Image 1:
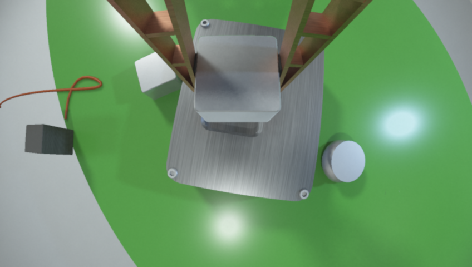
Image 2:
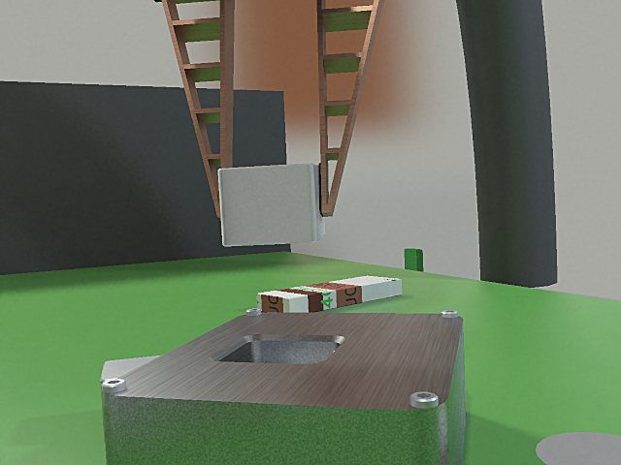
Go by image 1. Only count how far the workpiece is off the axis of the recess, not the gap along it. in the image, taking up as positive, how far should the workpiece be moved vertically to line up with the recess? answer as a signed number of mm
+2.7 mm

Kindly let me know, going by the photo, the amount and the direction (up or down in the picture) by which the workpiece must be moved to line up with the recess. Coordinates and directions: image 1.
Up, 2.7 mm

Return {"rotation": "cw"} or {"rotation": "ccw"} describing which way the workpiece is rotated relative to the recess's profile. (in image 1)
{"rotation": "ccw"}

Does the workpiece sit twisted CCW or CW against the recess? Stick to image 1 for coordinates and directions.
It sits twisted 9° CCW.

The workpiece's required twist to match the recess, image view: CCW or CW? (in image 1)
CW

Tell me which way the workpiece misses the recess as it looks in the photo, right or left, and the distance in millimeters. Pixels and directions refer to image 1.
Right, 1.0 millimeters

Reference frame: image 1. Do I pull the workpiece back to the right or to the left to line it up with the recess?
left

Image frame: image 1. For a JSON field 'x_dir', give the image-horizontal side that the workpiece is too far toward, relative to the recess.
right
